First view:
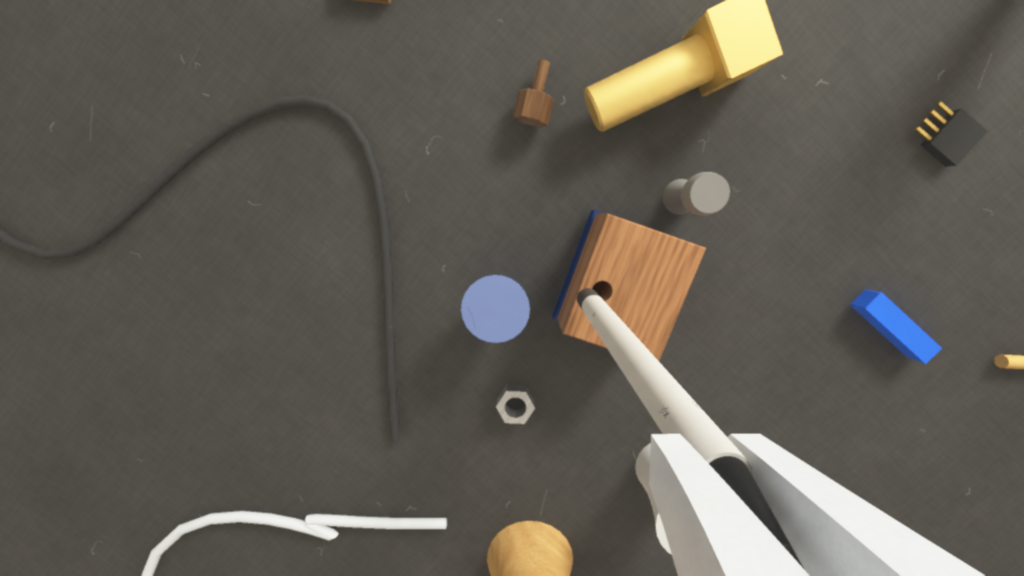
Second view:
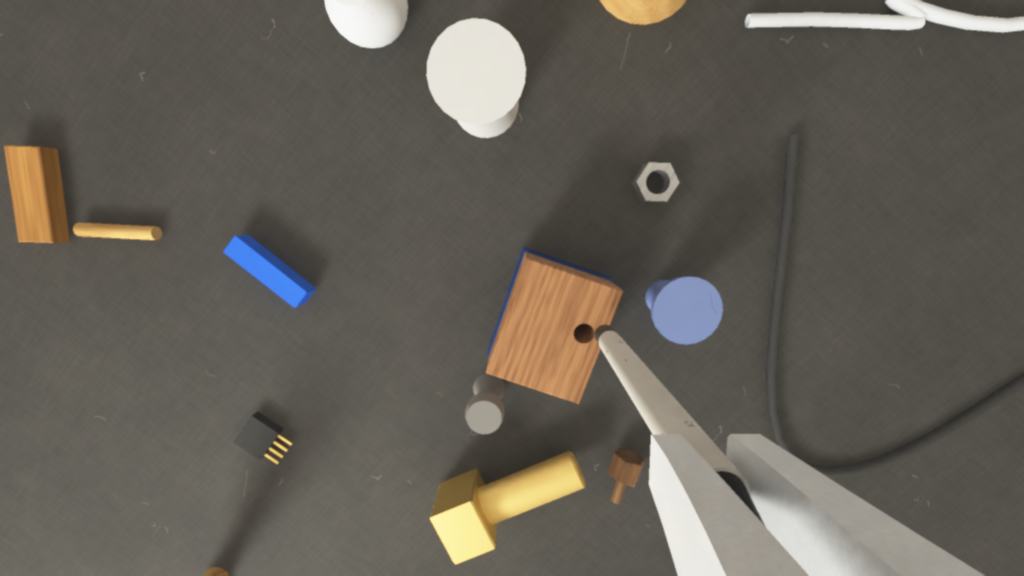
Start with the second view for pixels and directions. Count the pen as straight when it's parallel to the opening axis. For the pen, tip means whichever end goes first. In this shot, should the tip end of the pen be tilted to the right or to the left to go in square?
It should be tilted to the left.
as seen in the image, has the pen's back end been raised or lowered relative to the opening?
it's been raised.
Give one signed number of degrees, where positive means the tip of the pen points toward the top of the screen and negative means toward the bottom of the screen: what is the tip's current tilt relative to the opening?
-3
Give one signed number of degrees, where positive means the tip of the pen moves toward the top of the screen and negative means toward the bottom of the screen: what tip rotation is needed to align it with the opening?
3
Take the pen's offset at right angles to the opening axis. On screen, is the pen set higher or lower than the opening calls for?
higher
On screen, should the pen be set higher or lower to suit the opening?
lower
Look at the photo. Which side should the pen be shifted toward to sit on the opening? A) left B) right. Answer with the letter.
A
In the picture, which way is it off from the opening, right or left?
right
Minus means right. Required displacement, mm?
8.2 mm
